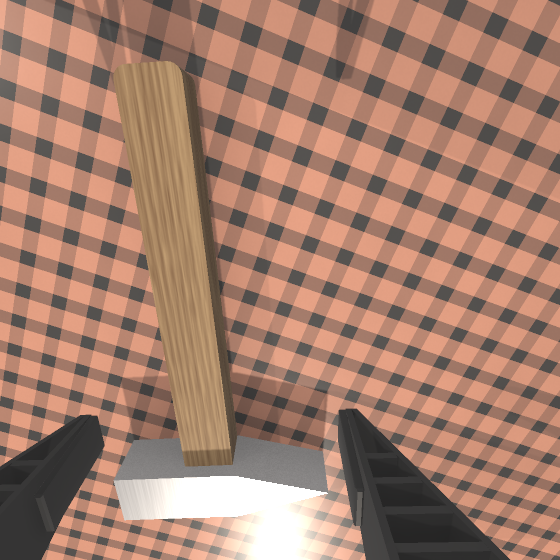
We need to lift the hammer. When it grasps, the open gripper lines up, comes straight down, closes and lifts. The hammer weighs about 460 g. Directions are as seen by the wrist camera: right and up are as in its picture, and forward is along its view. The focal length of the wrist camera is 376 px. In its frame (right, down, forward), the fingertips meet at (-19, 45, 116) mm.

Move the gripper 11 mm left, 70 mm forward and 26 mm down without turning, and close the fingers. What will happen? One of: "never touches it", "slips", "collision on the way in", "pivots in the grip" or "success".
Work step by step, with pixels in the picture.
Open fingertips: (146, 425) and (292, 422)
Their height above the table: 9 mm
Way in: clear.
The fingers overlap it by 10 mm from their tips.
Width at the pads: 23 mm
Once gripped, the pads press on it head-on.
Weight: about 460 g
Center of mass: (205, 459), 19 mm horizontally from the middle of where it's gripped
The pads can hold that.
Answer: success
